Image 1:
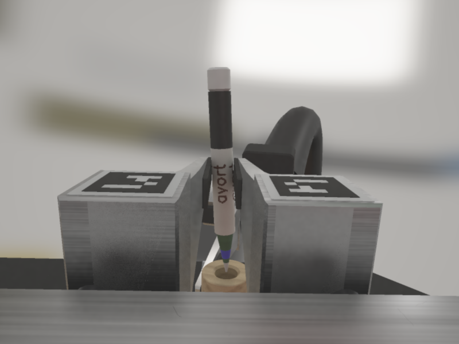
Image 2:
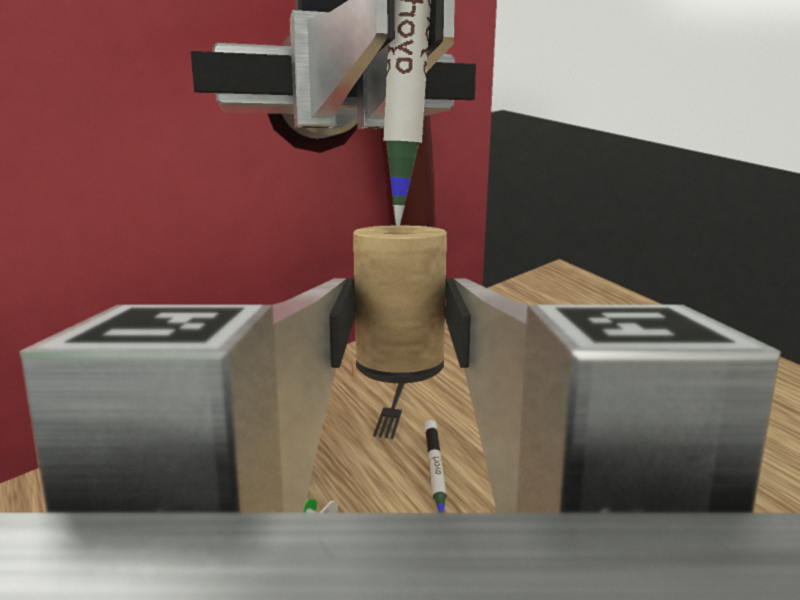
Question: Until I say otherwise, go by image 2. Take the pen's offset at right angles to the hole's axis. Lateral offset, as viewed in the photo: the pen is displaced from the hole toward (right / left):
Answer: Left

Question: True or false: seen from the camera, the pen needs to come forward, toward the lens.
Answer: True

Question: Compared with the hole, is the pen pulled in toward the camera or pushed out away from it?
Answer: Pushed out

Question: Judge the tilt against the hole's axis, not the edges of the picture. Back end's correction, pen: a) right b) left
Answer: b
